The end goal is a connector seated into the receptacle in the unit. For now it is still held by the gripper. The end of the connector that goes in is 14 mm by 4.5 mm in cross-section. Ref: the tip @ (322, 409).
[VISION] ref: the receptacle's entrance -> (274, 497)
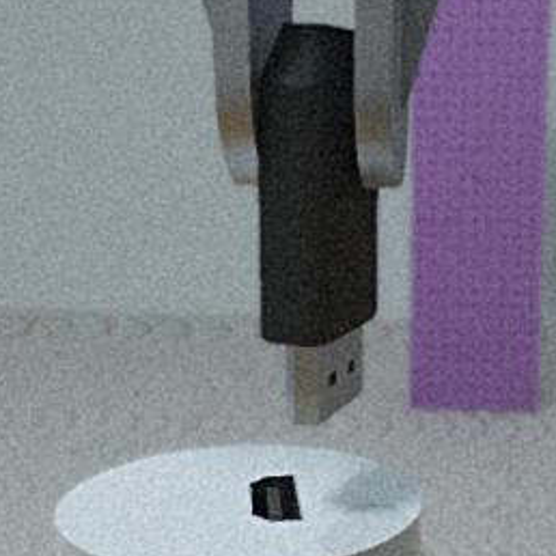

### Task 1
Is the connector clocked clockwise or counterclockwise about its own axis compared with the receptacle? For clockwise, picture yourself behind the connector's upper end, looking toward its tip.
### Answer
Clockwise
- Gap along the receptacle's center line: 10.3 mm
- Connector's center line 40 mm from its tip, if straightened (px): (320, 31)
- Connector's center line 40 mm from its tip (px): (321, 30)
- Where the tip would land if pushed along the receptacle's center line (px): (323, 498)
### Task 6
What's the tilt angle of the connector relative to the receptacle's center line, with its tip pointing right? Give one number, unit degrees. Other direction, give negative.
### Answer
-0.2
